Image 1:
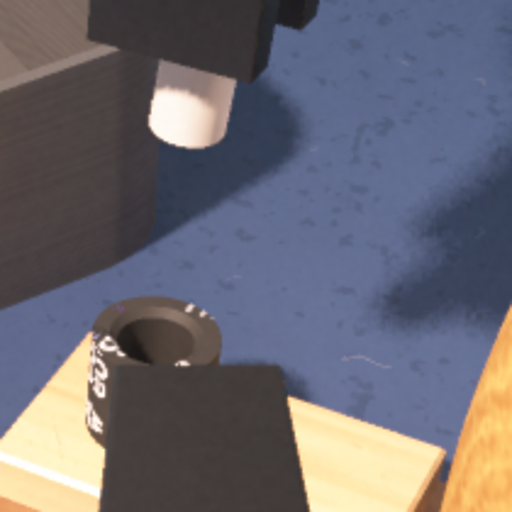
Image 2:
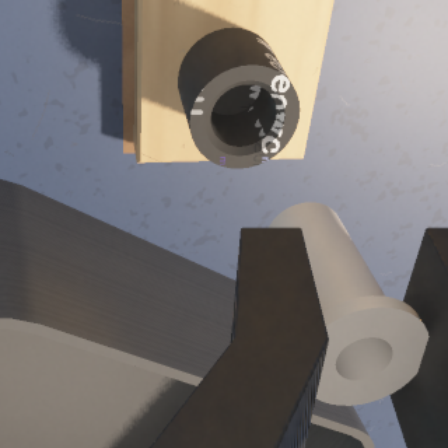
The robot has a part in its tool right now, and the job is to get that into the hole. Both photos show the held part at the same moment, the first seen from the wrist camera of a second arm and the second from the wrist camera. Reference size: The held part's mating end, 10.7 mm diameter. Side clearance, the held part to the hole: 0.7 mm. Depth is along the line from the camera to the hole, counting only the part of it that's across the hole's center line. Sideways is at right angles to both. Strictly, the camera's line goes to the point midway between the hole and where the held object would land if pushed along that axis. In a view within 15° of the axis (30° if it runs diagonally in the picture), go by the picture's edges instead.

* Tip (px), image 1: (187, 125)
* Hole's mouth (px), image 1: (156, 335)
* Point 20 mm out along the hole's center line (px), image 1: (168, 226)
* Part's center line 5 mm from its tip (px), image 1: (193, 94)
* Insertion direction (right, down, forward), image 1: [-0.02, 0.70, 0.71]
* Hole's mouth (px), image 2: (245, 119)
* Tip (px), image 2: (303, 236)
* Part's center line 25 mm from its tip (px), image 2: (363, 358)
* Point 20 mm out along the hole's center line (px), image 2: (270, 178)
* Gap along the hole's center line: 37.5 mm
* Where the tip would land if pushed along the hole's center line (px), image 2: (248, 112)
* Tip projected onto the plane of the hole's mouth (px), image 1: (164, 339)

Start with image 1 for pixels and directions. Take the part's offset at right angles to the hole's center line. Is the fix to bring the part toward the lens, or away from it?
Away from the lens, 0.9 mm.

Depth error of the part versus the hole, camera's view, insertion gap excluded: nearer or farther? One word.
nearer

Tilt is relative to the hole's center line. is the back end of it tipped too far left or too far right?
right

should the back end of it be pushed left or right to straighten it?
left

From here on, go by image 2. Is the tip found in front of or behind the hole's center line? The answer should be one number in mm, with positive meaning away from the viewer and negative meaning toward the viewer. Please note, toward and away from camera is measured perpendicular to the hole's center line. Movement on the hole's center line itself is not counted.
-1.1
